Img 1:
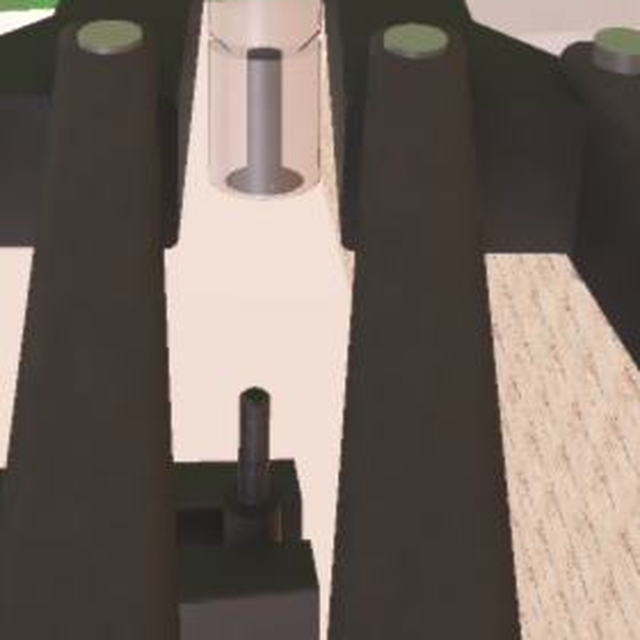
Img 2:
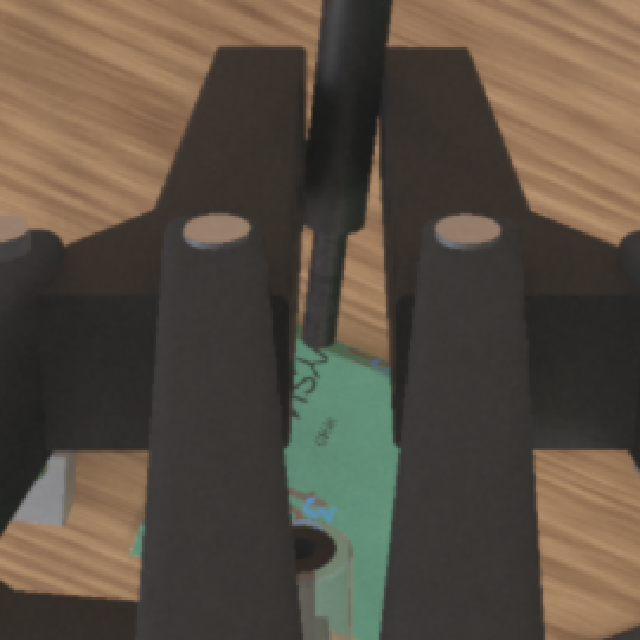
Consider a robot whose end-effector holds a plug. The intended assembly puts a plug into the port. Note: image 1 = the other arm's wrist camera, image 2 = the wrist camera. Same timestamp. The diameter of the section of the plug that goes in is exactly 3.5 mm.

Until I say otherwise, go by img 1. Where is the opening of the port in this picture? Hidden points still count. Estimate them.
(264, 179)
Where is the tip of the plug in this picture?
(255, 393)
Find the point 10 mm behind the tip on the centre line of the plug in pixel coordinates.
(253, 469)
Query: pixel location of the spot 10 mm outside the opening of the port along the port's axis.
(264, 268)
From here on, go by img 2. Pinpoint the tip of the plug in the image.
(317, 343)
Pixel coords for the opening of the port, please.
(298, 548)
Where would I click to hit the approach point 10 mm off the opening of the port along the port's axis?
(297, 470)
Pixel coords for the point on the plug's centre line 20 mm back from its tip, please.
(338, 164)
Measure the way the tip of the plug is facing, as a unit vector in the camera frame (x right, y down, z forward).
[-0.12, 0.92, 0.38]
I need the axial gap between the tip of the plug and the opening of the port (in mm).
25.9
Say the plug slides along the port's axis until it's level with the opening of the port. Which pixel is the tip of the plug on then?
(318, 553)
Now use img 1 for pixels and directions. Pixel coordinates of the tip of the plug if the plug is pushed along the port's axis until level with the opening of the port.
(254, 172)
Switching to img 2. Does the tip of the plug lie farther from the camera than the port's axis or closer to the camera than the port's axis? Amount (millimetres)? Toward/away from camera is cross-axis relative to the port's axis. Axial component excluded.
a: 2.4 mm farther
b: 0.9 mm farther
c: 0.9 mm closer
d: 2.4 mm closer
c
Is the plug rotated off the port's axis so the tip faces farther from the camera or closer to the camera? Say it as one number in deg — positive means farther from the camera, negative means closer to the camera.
+1
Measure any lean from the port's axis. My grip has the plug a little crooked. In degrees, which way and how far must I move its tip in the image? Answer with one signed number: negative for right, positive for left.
-6°
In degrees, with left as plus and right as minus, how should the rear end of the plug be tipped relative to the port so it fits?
+6°
